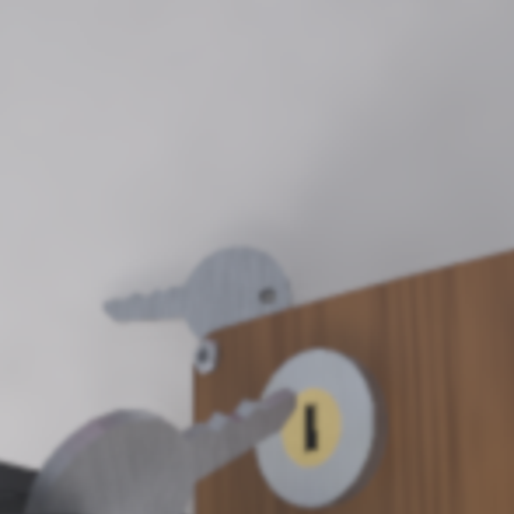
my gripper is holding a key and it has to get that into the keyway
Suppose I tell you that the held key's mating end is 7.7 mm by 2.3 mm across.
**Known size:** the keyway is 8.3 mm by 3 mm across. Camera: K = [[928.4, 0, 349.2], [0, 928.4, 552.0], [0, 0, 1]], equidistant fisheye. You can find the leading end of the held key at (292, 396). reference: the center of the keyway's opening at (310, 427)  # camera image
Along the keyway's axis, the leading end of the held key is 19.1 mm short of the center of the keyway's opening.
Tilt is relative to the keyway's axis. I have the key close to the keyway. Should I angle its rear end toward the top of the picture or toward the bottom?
Top
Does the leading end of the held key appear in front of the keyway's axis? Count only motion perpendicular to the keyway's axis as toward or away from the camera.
yes
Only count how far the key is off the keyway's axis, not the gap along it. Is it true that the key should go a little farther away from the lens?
Yes
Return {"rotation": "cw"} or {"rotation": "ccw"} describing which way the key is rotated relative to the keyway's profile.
{"rotation": "cw"}
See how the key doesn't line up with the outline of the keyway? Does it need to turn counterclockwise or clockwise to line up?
counterclockwise
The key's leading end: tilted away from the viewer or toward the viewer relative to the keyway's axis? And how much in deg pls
toward, 7.1 deg
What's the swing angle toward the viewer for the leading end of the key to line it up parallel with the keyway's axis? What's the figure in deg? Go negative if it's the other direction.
-7.1
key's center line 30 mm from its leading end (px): (125, 492)
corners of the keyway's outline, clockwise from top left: (303, 405), (316, 402), (318, 450), (305, 452)
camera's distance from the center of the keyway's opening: 16.0 cm
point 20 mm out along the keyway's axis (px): (225, 415)
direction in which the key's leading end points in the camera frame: [0.70, -0.50, 0.51]
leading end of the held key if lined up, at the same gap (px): (229, 415)
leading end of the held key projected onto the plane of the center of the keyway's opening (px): (372, 411)
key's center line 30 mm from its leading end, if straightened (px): (128, 368)
